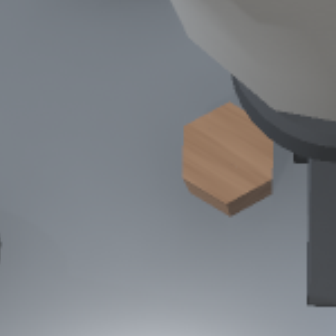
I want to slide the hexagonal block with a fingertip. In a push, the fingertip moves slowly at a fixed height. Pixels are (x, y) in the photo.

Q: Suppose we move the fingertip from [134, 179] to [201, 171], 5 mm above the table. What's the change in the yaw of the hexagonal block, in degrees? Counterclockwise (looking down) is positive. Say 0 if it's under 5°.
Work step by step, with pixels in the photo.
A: In the photo, it goes mostly right.
The center of mass is at [229, 161]. Projected to the push's height, it's at [231, 168].
The push's line passes through the center of mass.
Pushing right, through the center of mass, slides it with almost no turn.
Answer: 0
